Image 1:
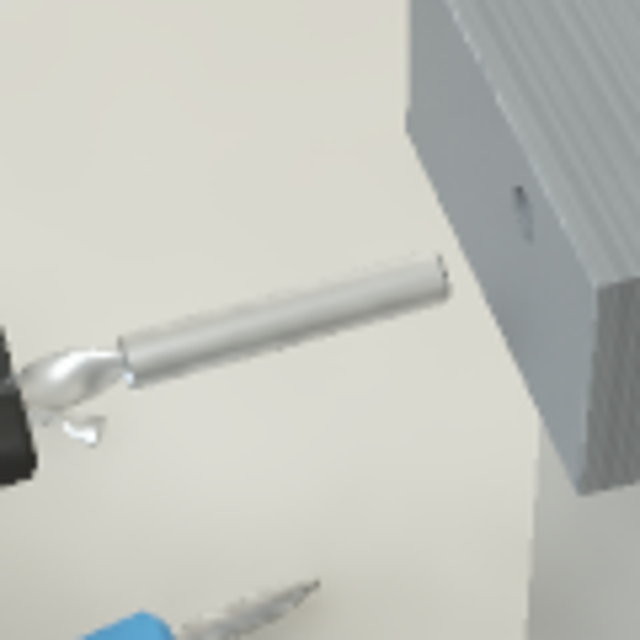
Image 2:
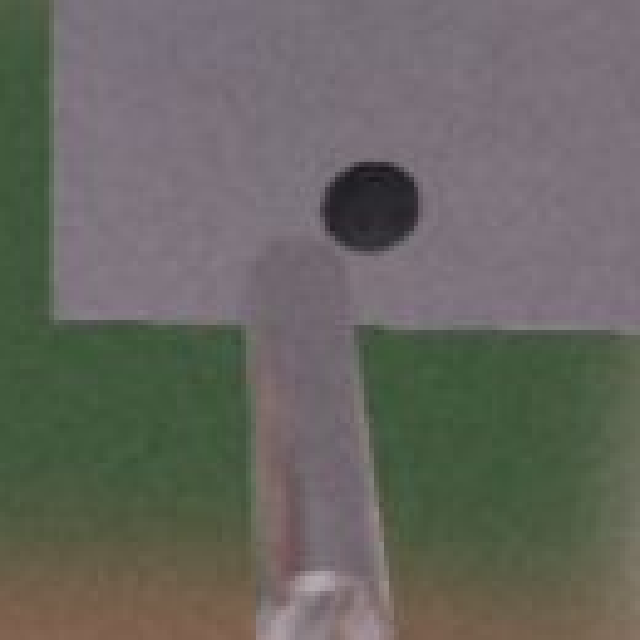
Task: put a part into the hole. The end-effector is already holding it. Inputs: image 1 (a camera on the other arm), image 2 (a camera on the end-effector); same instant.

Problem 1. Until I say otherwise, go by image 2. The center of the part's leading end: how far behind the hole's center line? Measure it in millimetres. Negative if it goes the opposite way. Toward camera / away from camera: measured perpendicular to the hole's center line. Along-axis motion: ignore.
-1.7
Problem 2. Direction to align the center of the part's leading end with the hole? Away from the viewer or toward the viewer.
away
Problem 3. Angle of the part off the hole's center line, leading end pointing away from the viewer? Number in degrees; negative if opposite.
3
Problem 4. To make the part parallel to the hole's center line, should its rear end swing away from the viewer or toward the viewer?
away
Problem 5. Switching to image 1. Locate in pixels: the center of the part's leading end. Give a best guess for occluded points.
(442, 275)
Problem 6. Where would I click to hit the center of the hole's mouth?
(524, 214)
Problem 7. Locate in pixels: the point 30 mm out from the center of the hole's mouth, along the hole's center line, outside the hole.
(230, 280)
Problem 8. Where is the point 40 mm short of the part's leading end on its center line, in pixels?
(43, 385)
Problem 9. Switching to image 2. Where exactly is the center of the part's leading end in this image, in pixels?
(295, 279)
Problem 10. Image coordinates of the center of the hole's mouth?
(371, 208)
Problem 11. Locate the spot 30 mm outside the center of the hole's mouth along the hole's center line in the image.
(427, 505)
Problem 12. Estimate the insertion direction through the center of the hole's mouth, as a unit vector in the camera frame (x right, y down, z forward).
[0.03, -0.58, 0.81]
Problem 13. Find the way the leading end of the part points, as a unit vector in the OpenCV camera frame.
[0.05, -0.55, 0.84]
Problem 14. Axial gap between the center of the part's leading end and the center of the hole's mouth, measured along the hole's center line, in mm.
10.1 mm
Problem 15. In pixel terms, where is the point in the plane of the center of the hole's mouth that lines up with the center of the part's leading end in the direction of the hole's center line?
(285, 195)
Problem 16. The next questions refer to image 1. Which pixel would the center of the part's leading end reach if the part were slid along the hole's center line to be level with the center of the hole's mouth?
(541, 253)
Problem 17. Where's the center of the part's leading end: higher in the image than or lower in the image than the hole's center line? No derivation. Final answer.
lower
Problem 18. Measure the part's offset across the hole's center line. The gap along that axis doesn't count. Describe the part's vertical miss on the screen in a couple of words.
Too far down
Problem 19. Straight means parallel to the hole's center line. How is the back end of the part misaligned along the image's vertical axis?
Tilted down
